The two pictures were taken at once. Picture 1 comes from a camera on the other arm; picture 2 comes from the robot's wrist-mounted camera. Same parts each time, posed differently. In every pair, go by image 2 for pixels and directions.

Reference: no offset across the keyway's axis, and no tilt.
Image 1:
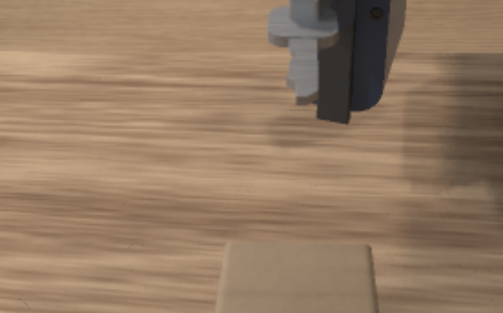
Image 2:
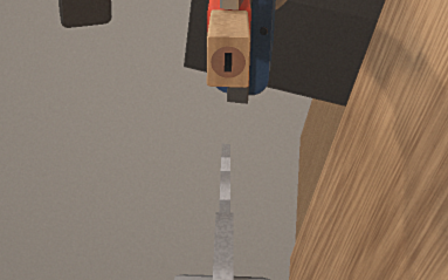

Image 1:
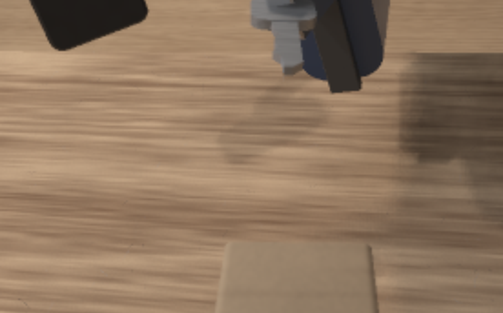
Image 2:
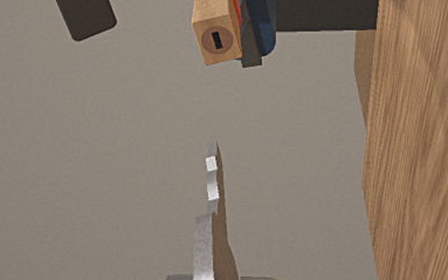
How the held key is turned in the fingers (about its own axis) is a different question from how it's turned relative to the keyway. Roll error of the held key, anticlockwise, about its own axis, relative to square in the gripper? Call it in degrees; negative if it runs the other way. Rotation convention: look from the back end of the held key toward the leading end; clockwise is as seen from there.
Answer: 18
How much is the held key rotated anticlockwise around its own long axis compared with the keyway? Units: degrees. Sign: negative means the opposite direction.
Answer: 2
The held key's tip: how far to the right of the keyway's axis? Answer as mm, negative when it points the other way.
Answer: -0.9
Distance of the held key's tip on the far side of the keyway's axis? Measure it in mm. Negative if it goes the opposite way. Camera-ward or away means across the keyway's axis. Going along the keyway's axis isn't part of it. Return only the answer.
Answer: -3.3

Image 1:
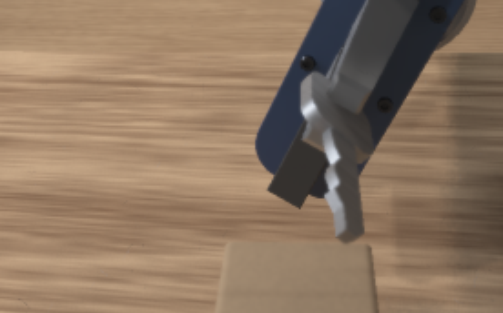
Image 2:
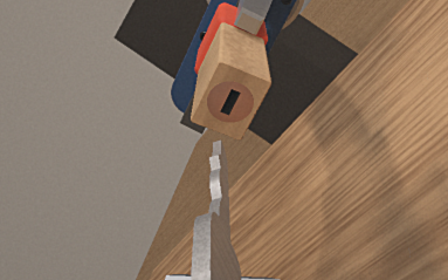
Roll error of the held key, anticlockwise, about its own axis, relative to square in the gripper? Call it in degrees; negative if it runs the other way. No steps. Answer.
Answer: 21
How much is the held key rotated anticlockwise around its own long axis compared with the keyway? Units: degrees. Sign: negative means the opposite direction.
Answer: 43
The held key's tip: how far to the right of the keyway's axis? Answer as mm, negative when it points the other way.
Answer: -3.0
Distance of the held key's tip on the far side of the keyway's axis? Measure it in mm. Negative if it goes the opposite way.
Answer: 7.4
